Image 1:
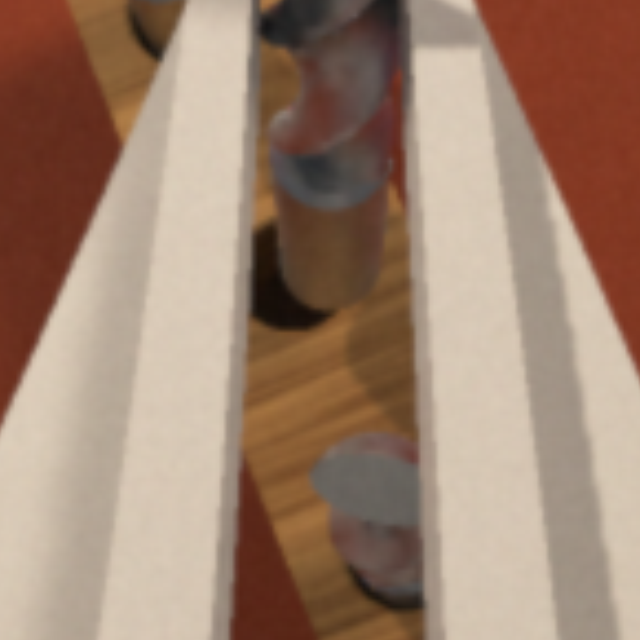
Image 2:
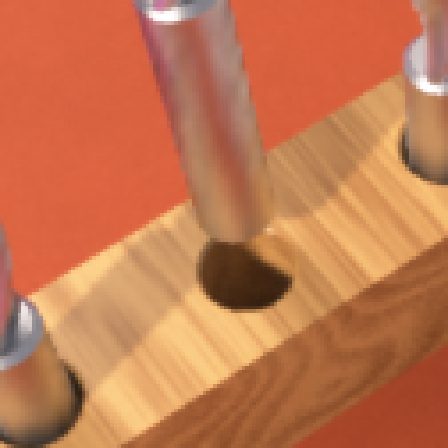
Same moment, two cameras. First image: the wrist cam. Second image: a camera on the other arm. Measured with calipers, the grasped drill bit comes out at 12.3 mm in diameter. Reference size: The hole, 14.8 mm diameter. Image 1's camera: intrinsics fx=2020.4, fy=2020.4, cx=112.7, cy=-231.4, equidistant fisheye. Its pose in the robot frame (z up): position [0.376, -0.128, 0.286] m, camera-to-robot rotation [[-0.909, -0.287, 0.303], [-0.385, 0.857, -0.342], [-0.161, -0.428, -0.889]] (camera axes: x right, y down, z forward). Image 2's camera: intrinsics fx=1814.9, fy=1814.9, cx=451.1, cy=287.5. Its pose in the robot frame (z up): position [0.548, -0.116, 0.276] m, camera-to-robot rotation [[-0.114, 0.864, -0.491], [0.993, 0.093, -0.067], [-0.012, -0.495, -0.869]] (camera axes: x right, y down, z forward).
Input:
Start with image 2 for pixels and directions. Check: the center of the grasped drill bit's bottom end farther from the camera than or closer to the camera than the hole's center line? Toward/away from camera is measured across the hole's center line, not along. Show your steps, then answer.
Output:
Image 2: lower end at (237, 213), hole at (247, 267)
Image 1: lower end at (331, 263), hole at (292, 273)
Let g be the gap along the axis, d the offset away from image 2's camera, and s the offset to the right in image 2
s ≈ 0.2 mm
In image 2 it looks 8.3 mm out along the axis: 0.52 g + 0.86 d = 8.3
In image 1 it looks 4.8 mm across the axis (right is positive): 0.92 d - 0.38 s = 4.8
Solving: g = 7.2 mm, d = 5.3 mm
Answer: Farther
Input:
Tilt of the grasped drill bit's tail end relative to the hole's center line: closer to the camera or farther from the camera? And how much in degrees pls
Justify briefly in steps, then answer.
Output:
Lower end at (237, 213)
30 mm back along its center line: (205, 89)
If it were straight, that would be at (212, 98)
The difference has a component of 10.4 px farther from the camera
At about 5.87 px/mm, that's 10.4 / 5.87 = 1.8 mm
Its tail end leans asin(1.8 / 30) = 3° that way, so its lower end points closer to the camera
Answer: Farther, 3°
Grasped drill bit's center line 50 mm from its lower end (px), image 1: (331, 152)
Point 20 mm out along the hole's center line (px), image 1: (279, 240)
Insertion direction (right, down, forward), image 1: [0.16, 0.43, 0.89]
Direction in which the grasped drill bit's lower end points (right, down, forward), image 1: [0.10, 0.45, 0.89]
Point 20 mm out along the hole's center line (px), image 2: (232, 197)
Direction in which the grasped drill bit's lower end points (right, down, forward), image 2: [0.05, 0.54, 0.84]
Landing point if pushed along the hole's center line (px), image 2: (242, 239)
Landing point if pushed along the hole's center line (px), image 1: (334, 275)
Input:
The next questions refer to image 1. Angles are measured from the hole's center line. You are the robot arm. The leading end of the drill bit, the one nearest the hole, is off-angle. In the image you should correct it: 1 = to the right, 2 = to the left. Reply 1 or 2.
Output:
1
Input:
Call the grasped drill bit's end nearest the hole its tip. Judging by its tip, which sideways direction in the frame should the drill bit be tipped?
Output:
Right
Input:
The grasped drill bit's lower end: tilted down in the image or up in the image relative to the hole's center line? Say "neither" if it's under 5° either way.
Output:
neither
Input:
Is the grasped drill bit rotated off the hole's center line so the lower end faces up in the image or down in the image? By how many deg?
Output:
Down, 1°
